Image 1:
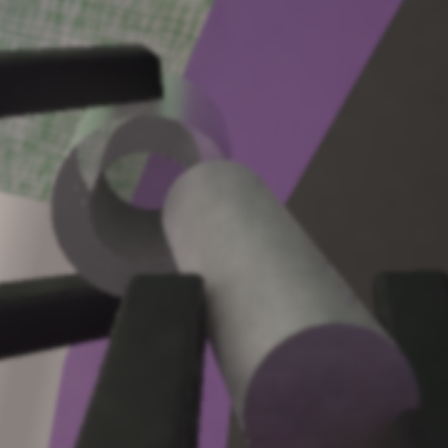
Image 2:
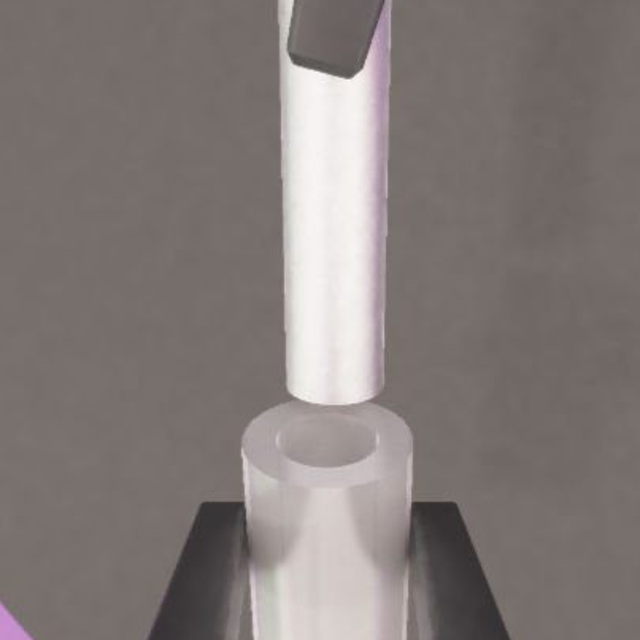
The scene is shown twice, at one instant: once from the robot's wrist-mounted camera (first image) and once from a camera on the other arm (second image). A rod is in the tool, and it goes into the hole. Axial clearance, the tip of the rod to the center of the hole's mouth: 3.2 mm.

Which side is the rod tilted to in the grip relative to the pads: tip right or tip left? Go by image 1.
left
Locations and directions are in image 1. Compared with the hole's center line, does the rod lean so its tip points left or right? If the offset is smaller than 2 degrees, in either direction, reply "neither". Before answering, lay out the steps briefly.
Tip at (219, 215)
50 mm back along its center line: (291, 339)
If it were straight, that would be at (231, 341)
The difference has a component of 60.0 px right
At about 12.54 px/mm, that's 60.0 / 12.54 = 4.8 mm
Its tail end leans asin(4.8 / 50) = 6° that way, so its tip points left
Final answer: left
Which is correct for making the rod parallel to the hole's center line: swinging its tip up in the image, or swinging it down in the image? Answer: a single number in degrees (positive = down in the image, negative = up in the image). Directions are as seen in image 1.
0
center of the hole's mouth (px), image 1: (145, 208)
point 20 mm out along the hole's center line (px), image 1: (140, 247)
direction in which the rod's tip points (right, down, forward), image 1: [-0.18, -0.14, 0.97]
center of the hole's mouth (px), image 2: (327, 439)
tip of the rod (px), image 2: (334, 384)
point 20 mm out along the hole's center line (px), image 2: (325, 290)
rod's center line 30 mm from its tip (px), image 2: (334, 149)
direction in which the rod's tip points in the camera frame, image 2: [0.00, 0.91, 0.40]
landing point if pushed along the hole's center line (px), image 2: (335, 406)
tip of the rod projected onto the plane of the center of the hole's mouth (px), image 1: (218, 209)
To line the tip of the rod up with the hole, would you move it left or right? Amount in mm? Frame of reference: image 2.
left, 1.0 mm
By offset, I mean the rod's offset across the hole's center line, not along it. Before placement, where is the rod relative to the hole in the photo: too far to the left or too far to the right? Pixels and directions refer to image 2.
It's too far to the right.
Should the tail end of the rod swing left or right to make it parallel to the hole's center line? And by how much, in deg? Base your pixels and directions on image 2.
0 degrees
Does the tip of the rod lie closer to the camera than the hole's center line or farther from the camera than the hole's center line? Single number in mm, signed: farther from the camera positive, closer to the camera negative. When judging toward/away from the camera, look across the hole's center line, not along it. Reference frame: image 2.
8.1
